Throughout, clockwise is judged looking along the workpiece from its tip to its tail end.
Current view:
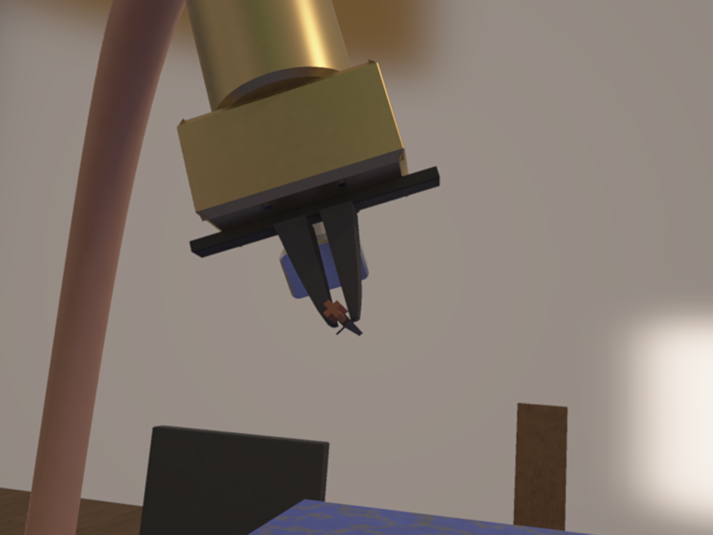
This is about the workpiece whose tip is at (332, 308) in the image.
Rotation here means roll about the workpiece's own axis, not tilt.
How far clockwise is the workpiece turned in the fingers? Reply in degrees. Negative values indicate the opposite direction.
-27
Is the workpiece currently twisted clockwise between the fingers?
No
